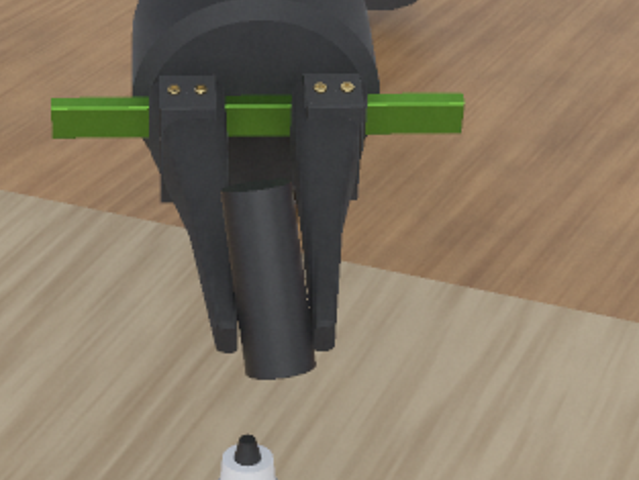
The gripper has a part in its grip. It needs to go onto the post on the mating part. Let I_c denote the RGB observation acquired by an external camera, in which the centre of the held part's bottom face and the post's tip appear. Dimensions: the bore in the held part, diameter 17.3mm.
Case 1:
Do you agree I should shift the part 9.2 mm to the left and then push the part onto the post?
No. Tilt the part's top 7.4° to the right and 19.4° toward the viewer, pivoting on its lower end. Then make that move, and guide it straight on.
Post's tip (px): (247, 439)
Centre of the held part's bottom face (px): (280, 370)
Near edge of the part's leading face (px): (279, 379)
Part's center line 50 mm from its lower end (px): (256, 188)
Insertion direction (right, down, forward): [0.02, 0.91, 0.42]
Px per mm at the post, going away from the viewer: 2.1
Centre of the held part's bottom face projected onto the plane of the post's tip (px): (280, 440)
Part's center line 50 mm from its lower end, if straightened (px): (281, 207)
